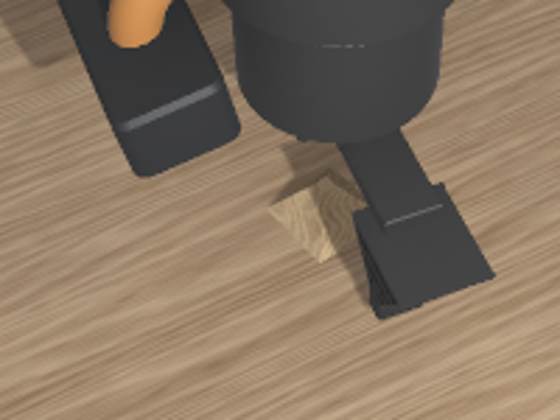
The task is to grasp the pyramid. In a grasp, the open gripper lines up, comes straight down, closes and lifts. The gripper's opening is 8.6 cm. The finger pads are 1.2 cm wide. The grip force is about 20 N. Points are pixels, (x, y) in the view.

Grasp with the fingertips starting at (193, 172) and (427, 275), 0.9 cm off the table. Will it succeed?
No
